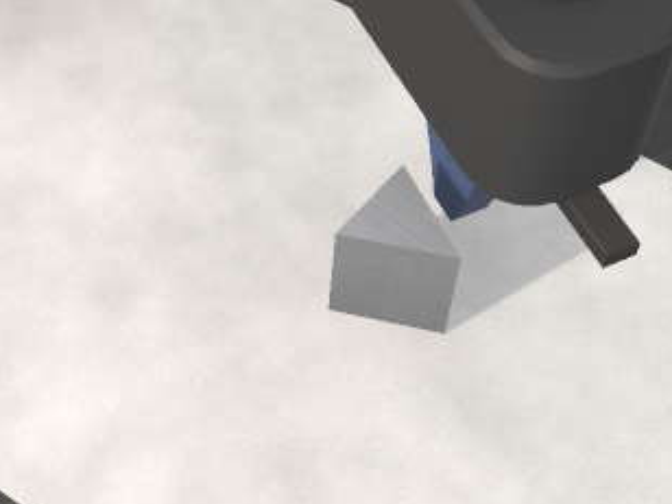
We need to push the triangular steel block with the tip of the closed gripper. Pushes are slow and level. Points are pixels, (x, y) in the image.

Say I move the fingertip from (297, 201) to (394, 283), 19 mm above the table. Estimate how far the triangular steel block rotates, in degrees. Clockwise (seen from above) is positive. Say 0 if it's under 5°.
-57
